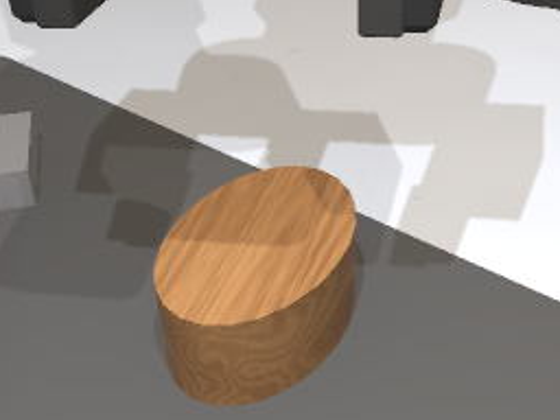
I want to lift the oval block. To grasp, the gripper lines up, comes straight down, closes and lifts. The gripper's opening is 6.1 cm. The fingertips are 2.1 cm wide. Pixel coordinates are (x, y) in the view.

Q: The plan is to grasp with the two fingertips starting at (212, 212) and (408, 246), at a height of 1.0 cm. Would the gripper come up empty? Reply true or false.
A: false
